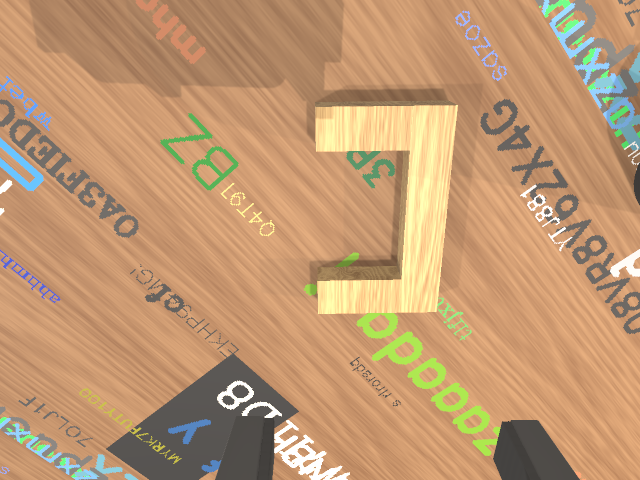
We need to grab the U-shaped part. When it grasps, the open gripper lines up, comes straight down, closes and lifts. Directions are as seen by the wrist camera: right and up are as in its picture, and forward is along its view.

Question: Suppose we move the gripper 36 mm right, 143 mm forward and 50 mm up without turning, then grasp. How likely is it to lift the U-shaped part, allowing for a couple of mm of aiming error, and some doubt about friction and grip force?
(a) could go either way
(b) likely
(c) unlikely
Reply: b
